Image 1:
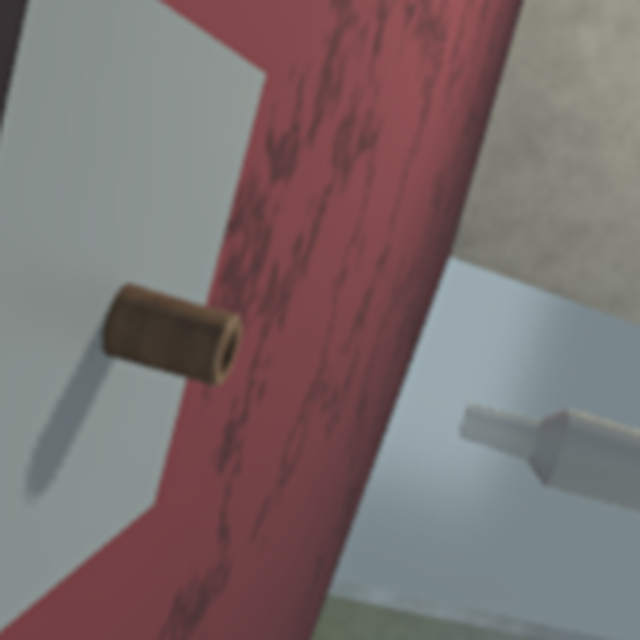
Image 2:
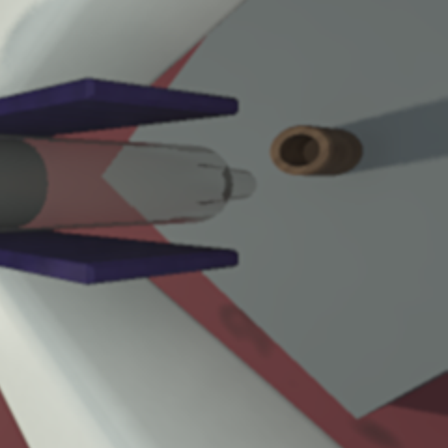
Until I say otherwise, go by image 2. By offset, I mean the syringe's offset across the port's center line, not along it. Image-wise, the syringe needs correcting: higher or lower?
Higher

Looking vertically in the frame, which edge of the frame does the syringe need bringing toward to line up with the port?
The top edge

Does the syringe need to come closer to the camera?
No.

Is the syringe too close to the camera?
Yes.

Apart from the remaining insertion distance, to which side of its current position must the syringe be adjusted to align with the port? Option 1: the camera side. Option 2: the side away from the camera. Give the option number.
2
